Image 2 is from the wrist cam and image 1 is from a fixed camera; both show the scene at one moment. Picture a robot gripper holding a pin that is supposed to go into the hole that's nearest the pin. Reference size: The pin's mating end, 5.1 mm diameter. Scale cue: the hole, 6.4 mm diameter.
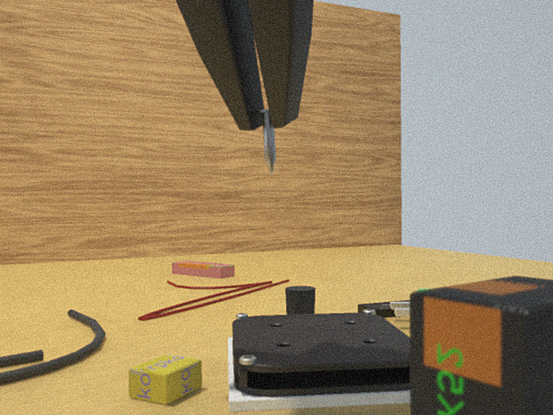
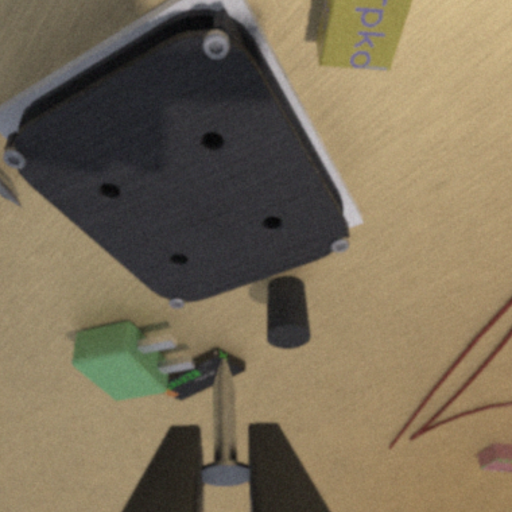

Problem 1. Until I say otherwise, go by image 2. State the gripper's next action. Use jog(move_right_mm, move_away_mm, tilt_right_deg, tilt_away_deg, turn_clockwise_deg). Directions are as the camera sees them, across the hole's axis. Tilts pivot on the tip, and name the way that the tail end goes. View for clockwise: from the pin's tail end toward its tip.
jog(-4.2, 2.2, -1, 3, 0)
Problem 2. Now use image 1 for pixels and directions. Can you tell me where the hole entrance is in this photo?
(283,344)
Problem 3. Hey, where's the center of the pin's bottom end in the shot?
(271,175)
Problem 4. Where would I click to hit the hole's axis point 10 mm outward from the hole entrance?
(283,322)
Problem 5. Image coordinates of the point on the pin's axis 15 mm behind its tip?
(269,141)
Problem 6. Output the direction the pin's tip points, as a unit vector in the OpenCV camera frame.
[0.06, 1.00, 0.05]
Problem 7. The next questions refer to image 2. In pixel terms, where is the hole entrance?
(212,142)
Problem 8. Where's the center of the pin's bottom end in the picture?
(223,359)
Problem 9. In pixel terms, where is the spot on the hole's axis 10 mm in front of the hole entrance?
(211,166)
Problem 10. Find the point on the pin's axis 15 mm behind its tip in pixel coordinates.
(224,416)
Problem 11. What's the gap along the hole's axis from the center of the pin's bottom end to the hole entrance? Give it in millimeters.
75.6 mm
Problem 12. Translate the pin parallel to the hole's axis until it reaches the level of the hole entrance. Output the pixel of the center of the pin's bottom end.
(226,136)
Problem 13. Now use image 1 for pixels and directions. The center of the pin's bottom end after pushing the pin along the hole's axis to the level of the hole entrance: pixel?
(272,344)
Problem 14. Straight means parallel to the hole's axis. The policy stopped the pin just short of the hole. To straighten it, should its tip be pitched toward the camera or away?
Its tip should be pitched toward the camera.
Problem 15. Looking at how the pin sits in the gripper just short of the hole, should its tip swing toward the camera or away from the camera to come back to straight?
Its tip should swing 2.4° toward the camera.
